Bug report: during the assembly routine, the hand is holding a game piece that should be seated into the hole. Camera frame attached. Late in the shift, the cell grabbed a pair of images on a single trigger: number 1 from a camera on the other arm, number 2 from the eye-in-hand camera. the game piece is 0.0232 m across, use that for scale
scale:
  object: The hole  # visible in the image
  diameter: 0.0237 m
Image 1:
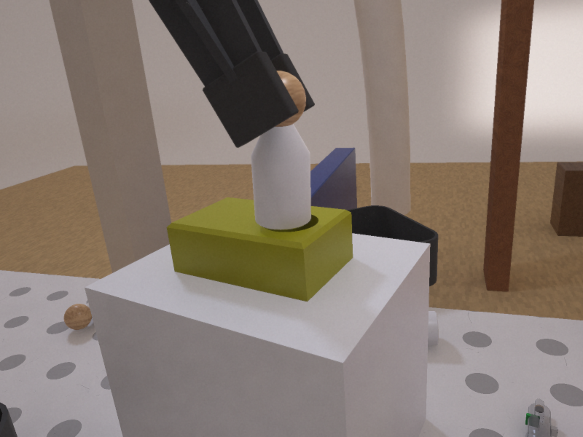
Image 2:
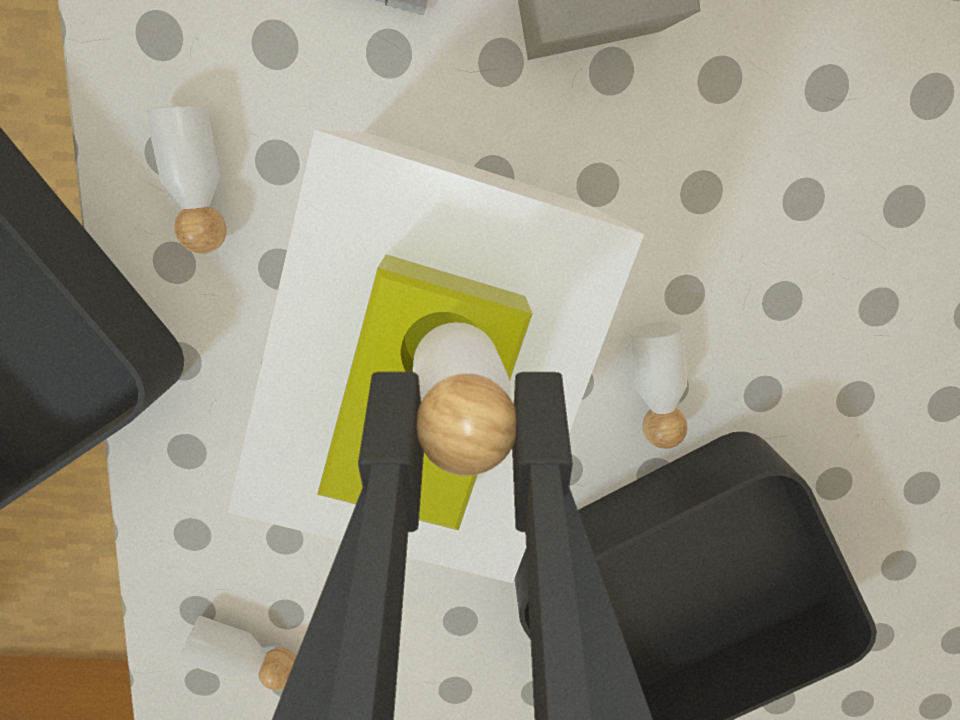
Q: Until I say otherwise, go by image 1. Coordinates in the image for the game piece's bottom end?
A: (283, 218)

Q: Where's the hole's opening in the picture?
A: (290, 221)

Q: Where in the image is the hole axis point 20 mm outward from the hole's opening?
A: (286, 175)

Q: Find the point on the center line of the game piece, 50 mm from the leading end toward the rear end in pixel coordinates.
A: (278, 95)

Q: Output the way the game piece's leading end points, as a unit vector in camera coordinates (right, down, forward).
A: [0.03, 0.92, 0.39]

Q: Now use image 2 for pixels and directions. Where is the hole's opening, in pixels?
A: (443, 353)

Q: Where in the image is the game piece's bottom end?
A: (456, 364)

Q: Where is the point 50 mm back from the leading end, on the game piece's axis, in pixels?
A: (467, 426)

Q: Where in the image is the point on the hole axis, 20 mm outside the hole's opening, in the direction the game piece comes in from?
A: (442, 377)

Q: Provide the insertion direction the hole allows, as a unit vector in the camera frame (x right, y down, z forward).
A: [-0.03, -0.31, 0.95]

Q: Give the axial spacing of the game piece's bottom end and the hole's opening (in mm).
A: 3 mm

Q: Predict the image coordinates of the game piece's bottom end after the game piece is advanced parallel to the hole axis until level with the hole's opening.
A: (456, 361)

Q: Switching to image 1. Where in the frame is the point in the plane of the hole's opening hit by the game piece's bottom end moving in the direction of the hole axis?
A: (283, 224)

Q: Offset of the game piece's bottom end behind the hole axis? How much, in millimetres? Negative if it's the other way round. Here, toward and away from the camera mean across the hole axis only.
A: -3

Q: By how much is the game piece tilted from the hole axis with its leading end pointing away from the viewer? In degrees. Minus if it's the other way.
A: 4

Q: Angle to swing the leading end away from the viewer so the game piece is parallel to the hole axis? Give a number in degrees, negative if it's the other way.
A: -4

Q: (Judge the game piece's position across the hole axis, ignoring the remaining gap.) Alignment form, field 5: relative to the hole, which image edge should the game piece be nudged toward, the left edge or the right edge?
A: Right edge

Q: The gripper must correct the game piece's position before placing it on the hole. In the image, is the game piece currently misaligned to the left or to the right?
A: To the left

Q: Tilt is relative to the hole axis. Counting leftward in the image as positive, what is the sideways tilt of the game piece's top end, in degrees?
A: -3°

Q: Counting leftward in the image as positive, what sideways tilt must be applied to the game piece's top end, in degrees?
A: 3°

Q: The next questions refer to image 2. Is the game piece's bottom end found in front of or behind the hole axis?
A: Behind
